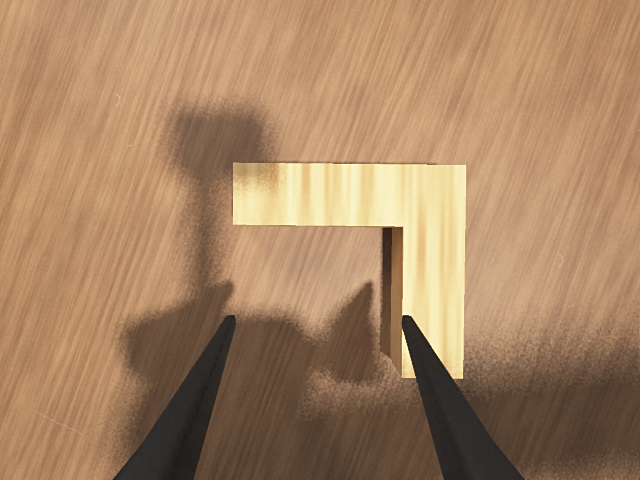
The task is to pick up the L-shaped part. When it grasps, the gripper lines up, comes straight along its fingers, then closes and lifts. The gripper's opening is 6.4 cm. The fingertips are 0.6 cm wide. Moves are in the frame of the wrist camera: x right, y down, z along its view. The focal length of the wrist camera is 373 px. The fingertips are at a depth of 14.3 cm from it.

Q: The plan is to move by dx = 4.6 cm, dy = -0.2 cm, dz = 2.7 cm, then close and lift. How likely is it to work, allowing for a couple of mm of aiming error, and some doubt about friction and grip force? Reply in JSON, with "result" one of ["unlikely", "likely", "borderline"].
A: {"result": "likely"}

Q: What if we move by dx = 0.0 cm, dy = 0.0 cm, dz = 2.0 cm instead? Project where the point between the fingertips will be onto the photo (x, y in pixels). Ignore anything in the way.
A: (318, 310)

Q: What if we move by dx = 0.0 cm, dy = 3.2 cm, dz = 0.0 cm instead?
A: (318, 404)

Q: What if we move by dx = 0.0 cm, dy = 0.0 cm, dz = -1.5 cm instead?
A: (318, 329)

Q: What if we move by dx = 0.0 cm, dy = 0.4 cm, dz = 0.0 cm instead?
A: (319, 330)

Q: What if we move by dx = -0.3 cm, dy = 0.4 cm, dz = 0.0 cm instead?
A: (310, 329)
